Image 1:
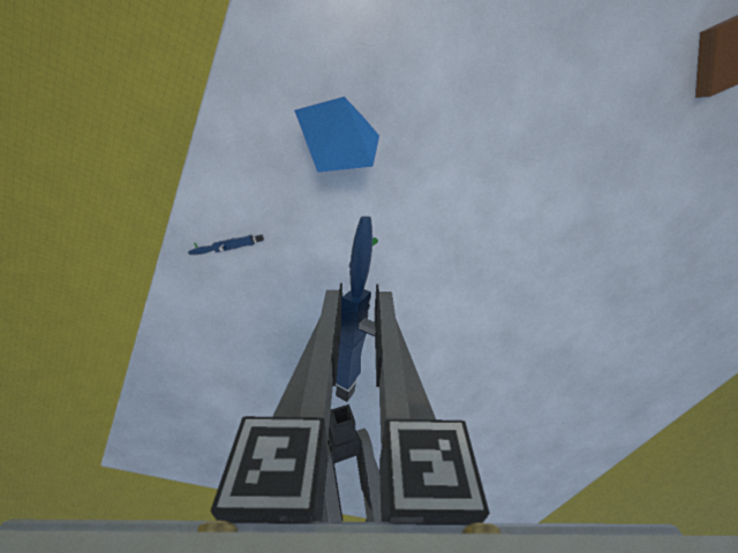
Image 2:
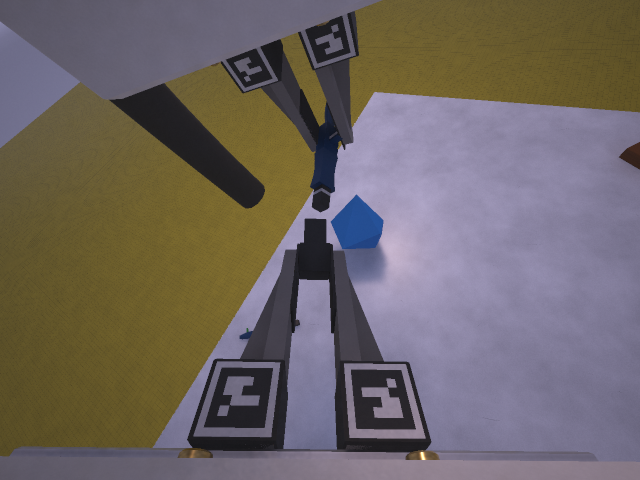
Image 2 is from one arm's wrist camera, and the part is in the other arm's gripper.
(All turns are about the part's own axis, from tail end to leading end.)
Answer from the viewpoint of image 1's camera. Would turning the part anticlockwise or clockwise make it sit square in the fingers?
anticlockwise
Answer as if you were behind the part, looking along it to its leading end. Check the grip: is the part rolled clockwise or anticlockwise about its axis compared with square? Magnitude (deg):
clockwise, 29°
